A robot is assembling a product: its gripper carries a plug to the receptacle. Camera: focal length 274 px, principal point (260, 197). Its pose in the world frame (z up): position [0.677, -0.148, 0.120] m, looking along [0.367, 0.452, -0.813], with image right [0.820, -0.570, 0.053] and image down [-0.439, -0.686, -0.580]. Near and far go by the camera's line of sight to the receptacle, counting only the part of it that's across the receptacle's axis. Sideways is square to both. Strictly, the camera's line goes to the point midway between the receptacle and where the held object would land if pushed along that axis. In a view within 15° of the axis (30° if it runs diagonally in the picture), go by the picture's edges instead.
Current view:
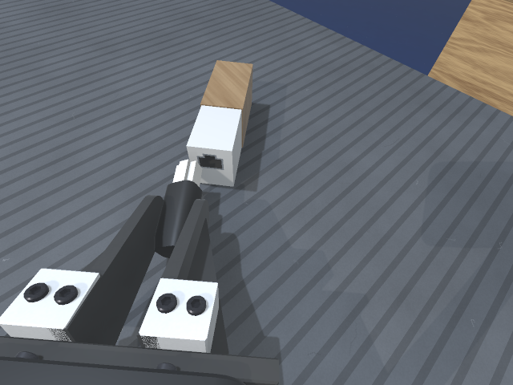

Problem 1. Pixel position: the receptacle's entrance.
(210, 163)
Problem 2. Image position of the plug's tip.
(189, 166)
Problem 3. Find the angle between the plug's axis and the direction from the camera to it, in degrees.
50°
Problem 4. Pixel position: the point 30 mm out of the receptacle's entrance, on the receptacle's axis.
(197, 209)
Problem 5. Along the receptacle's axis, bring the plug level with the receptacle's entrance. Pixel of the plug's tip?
(191, 160)
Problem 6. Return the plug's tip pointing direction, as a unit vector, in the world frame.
[0.57, 0.82, 0.01]
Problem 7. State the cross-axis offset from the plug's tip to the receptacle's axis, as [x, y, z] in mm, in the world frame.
[7.7, -6.6, -0.7]
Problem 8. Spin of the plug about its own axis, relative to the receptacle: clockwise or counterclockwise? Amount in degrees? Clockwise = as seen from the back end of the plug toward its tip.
counterclockwise, 22°
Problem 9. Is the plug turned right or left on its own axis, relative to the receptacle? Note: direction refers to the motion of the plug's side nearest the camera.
left
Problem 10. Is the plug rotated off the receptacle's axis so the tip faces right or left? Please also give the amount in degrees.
left, 6°
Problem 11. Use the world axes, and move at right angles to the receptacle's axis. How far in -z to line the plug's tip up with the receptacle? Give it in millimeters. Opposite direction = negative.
0.7
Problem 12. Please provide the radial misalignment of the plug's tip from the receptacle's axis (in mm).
10.2 mm
